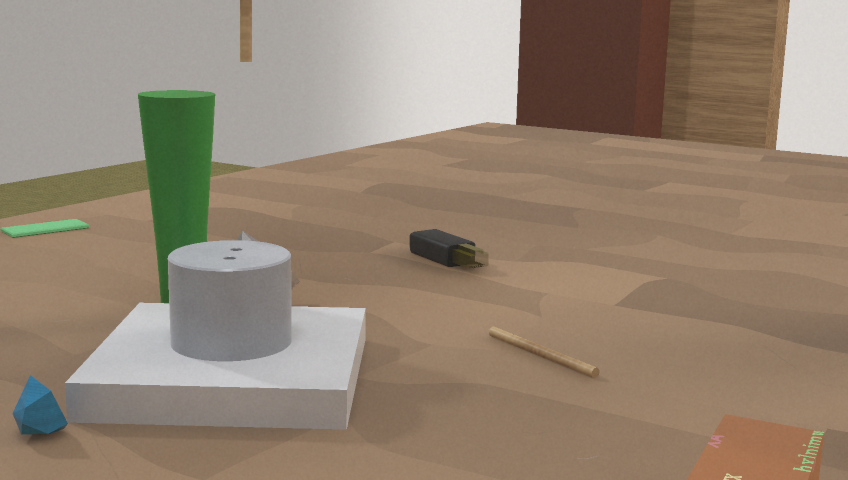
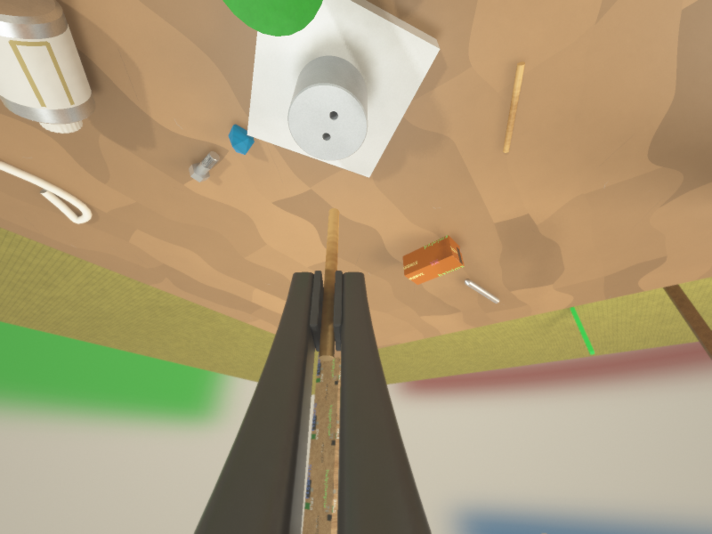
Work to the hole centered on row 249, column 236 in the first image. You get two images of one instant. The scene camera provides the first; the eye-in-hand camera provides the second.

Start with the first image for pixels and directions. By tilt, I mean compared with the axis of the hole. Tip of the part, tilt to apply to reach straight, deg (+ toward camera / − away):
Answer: -4°
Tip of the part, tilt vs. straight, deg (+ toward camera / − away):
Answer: 4°
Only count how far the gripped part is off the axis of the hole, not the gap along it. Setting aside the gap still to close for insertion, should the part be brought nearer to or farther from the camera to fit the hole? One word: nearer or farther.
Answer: farther
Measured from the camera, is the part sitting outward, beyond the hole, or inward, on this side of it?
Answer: Inward
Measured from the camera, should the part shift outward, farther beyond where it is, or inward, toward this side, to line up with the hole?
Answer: Outward
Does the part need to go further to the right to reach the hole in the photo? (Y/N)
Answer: N
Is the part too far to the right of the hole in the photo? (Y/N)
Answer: Y
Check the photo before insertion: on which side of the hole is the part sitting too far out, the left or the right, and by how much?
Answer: The right, 4 mm
